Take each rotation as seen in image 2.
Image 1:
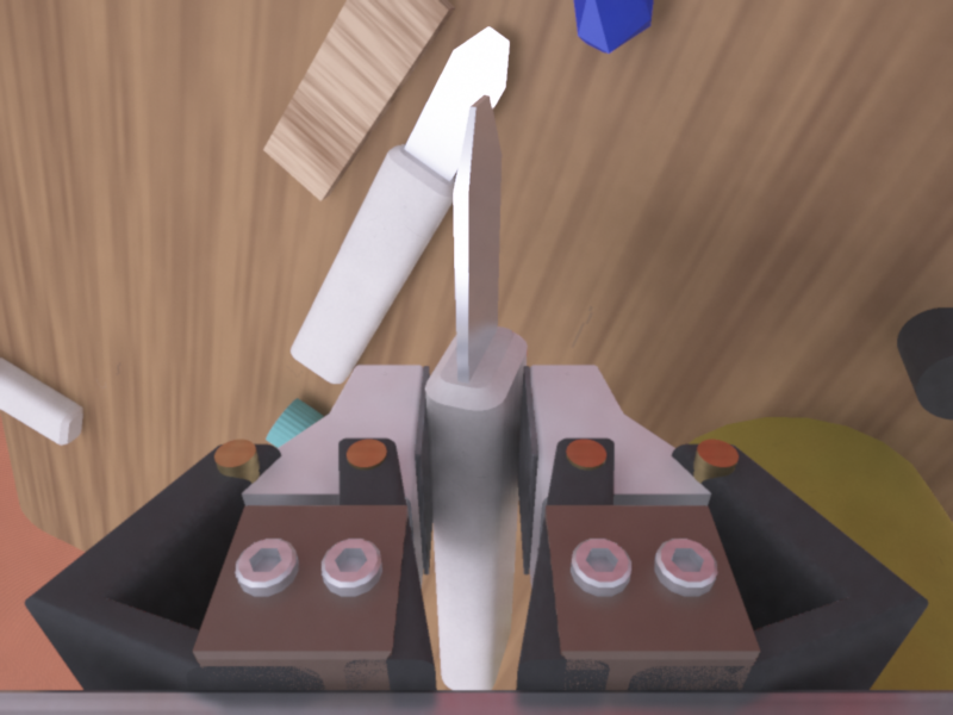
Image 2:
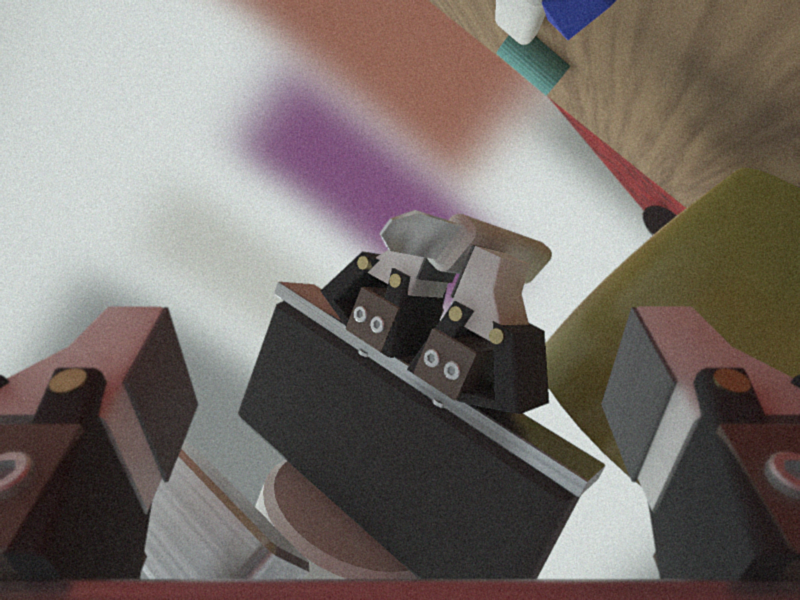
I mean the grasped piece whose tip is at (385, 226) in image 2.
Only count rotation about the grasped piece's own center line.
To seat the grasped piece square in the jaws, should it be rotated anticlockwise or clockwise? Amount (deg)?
17.8° anticlockwise
